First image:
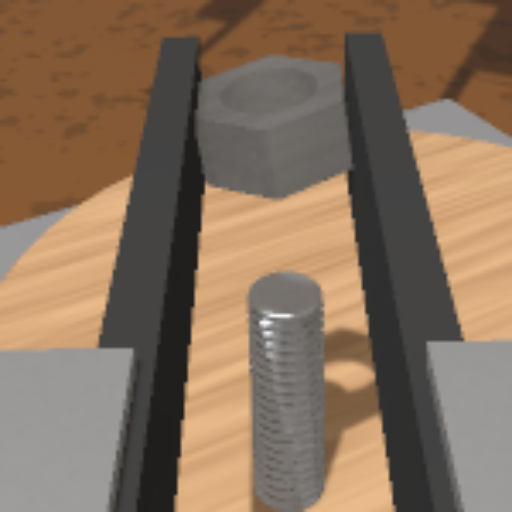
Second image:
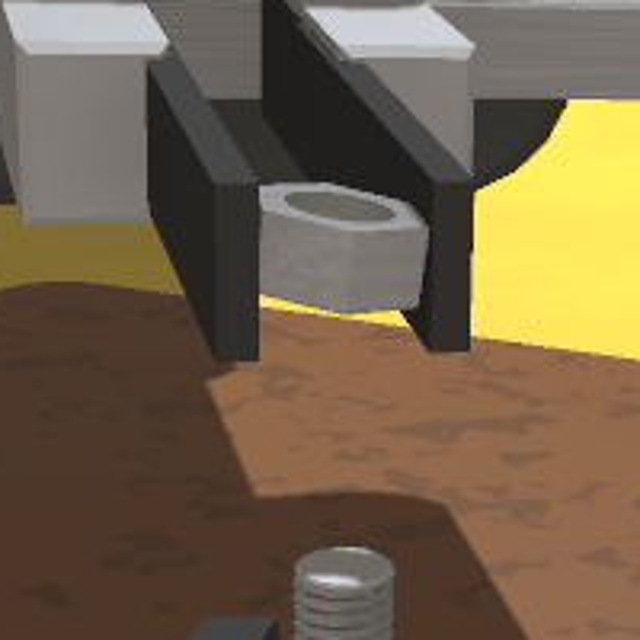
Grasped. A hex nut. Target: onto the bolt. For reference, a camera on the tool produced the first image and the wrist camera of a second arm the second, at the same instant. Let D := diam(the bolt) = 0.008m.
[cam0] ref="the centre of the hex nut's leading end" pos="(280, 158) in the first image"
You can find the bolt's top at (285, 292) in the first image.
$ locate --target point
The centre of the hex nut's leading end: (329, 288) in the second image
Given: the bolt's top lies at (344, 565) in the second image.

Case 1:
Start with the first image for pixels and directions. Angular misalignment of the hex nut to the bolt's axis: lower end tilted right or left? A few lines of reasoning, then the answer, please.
Lower end at (280, 158)
10 mm back along its center line: (263, 57)
If it were straight, that would be at (277, 56)
The difference has a component of 14.1 px left
At about 11.53 px/mm, that's 14.1 / 11.53 = 1.2 mm
Its upper end leans asin(1.2 / 10) = 7° that way, so its lower end points right
Final answer: Right
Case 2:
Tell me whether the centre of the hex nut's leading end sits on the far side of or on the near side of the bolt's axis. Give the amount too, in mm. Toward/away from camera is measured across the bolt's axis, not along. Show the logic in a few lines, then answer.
The first image: lower end at (280, 158), bolt at (285, 292)
The second image: lower end at (329, 288), bolt at (344, 565)
Let g be the gap along the axis, d the offset away from the first image's camera, and s the offset to the right in the first image
s ≈ -0.2 mm
In the first image it looks 11.5 mm out along the axis: 0.81 g + 0.59 d = 11.5
In the second image it looks 22.2 mm out along the axis: 0.91 g - 0.4 d - 0.08 s = 22.2
Solving: g = 20.5 mm, d = -8.7 mm
Final answer: Near side, 8.7 mm
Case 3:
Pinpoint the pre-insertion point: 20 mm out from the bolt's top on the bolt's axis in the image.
(281, 118)
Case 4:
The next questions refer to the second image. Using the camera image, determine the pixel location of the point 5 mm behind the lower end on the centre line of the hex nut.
(337, 228)
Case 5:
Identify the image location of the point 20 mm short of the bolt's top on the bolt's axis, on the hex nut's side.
(346, 327)
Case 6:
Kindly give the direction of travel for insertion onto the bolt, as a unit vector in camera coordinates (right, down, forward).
[-0.09, 0.93, 0.35]
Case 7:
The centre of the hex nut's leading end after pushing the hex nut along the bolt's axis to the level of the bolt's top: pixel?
(327, 524)
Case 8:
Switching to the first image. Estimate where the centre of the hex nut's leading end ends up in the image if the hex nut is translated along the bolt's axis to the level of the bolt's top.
(284, 347)
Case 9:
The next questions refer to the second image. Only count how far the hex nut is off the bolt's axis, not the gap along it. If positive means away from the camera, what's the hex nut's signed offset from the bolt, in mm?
+8.3 mm
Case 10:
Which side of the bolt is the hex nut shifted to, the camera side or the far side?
The far side, 8.3 mm.
